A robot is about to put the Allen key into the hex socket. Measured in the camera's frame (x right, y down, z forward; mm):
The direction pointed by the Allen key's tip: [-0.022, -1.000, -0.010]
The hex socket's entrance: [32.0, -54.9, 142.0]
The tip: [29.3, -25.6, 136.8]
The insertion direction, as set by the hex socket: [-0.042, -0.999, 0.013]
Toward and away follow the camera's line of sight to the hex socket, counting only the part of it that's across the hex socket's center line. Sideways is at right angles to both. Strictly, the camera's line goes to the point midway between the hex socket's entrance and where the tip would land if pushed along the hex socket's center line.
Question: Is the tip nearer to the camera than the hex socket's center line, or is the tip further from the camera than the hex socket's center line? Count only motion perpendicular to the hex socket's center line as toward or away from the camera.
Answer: nearer
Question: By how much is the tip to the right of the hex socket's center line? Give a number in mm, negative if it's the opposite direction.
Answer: -2.8
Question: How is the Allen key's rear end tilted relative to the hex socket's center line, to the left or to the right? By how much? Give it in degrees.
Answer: left, 1°
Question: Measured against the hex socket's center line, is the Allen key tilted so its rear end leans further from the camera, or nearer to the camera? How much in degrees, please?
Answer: further, 1°
